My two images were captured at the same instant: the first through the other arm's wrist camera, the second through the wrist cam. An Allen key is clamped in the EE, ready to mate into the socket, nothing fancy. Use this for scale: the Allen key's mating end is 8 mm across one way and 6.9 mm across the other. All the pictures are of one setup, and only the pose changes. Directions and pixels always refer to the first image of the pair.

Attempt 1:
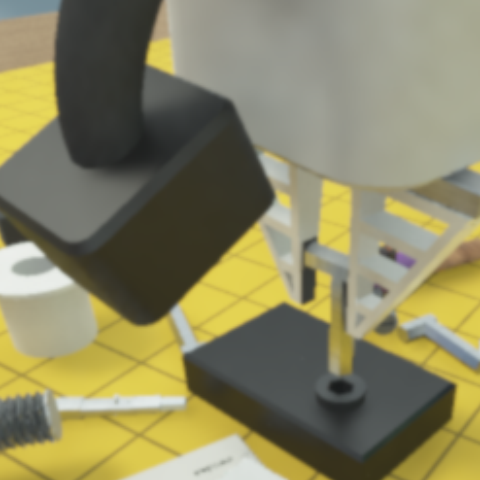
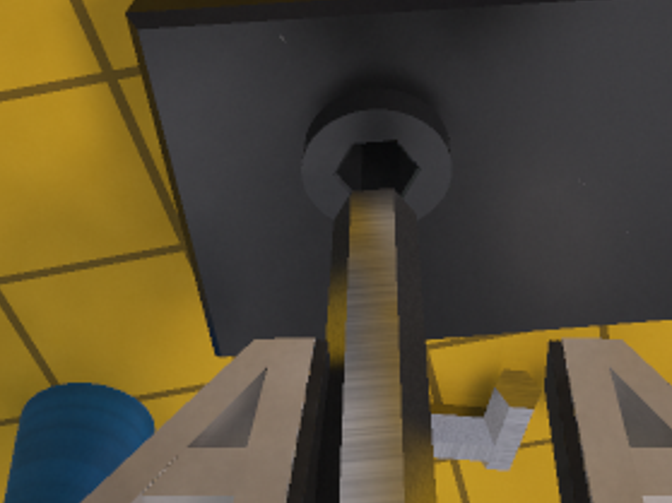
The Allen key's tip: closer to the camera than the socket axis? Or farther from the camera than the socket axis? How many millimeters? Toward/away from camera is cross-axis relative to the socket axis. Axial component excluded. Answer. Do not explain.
0 mm

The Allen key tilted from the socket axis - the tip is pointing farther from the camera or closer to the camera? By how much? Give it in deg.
Closer, 2°

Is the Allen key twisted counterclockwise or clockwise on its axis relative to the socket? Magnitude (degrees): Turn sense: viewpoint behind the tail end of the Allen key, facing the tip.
0°

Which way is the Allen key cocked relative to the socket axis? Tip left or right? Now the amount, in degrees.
Left, 1°
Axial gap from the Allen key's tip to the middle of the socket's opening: 6 mm

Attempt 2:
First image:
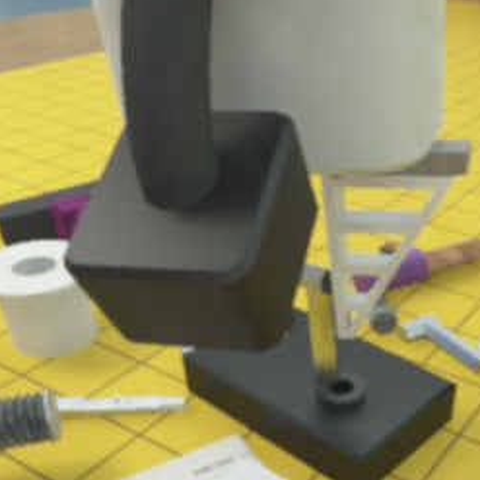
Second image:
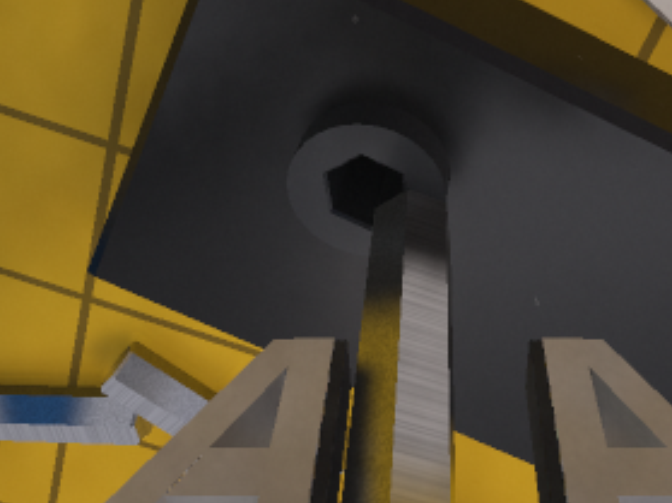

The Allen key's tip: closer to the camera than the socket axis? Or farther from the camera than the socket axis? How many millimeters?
Farther, 3 mm

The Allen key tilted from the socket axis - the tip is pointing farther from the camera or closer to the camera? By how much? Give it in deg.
Closer, 4°

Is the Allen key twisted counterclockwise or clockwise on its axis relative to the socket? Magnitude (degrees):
Counterclockwise, 2°

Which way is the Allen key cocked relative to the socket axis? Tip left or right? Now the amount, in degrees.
Right, 5°
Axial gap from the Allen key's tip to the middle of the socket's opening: 1 mm

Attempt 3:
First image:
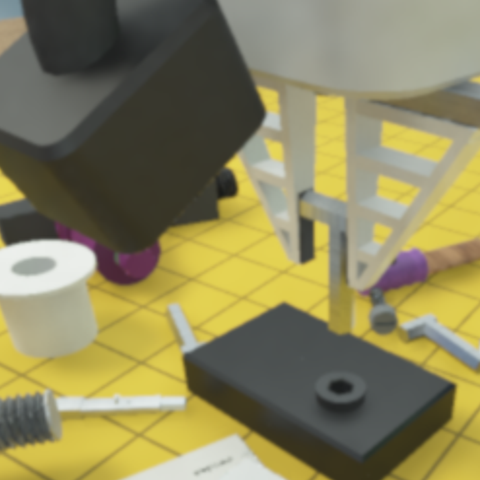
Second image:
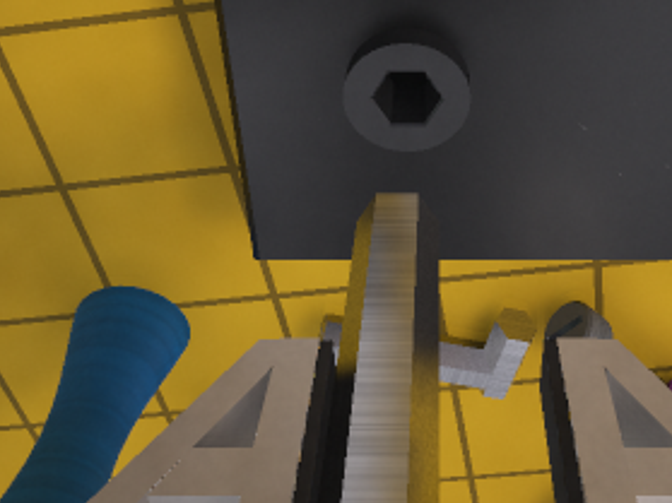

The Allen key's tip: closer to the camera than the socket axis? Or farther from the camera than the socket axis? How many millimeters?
0 mm

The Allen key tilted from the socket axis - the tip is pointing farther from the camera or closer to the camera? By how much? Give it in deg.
0°

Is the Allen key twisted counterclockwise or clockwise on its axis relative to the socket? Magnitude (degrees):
0°

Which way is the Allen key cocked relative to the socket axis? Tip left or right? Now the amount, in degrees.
0°
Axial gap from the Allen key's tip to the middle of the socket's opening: 21 mm

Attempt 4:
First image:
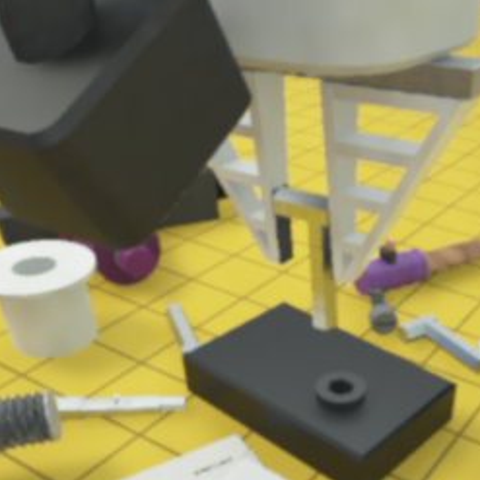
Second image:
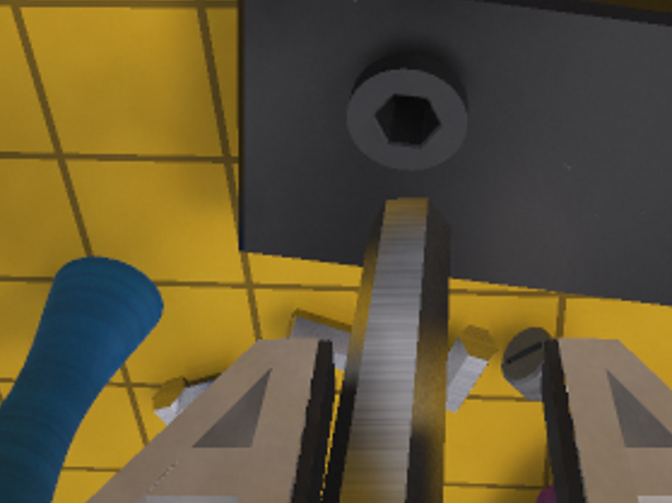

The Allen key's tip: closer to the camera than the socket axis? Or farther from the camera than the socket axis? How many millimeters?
Closer, 2 mm

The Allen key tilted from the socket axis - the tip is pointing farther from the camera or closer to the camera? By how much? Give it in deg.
Farther, 1°

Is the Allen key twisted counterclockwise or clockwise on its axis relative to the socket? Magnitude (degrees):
Counterclockwise, 11°

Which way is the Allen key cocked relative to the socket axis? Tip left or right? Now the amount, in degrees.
Right, 2°
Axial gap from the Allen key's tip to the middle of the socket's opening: 24 mm

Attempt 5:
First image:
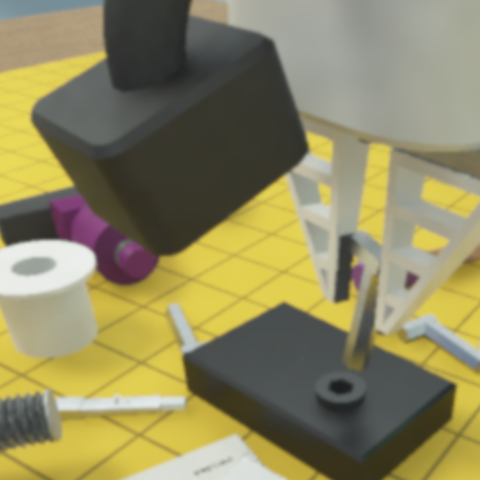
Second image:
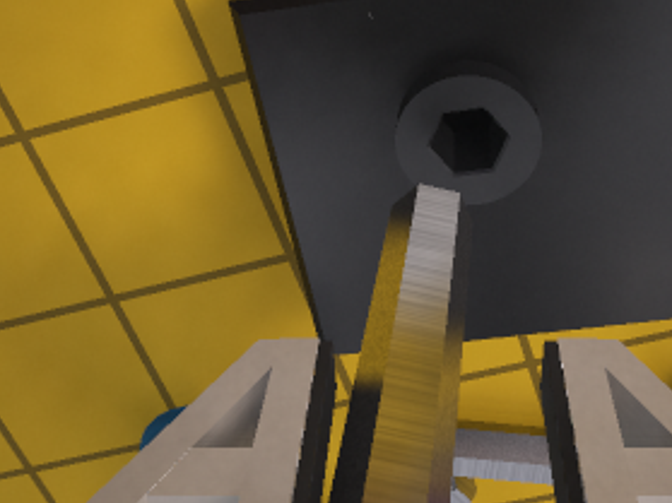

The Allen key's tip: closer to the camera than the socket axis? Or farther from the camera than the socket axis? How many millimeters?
Closer, 1 mm

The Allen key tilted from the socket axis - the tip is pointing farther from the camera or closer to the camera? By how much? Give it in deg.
Closer, 3°

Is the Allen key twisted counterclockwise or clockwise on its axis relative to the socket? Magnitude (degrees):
Clockwise, 21°

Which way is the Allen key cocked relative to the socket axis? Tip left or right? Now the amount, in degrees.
Left, 11°
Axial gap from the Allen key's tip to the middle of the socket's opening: 9 mm

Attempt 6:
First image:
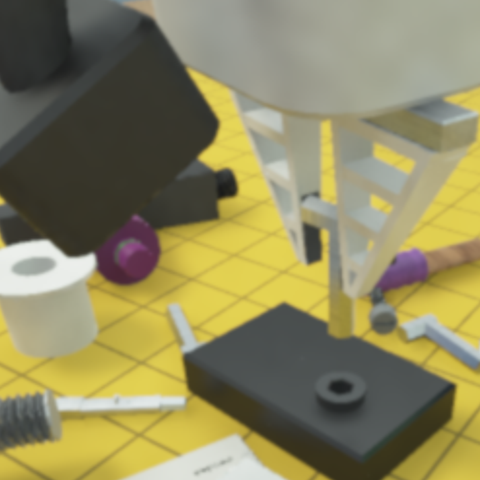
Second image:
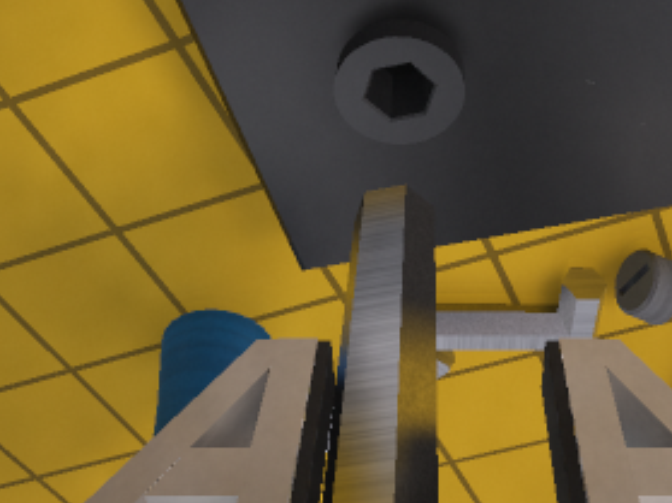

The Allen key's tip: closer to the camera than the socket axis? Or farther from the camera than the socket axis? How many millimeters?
0 mm

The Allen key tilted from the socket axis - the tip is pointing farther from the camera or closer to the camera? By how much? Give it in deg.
0°

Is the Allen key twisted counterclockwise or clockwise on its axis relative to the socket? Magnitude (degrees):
0°

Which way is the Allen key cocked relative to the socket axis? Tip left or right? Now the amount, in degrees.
0°
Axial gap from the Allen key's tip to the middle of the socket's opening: 20 mm
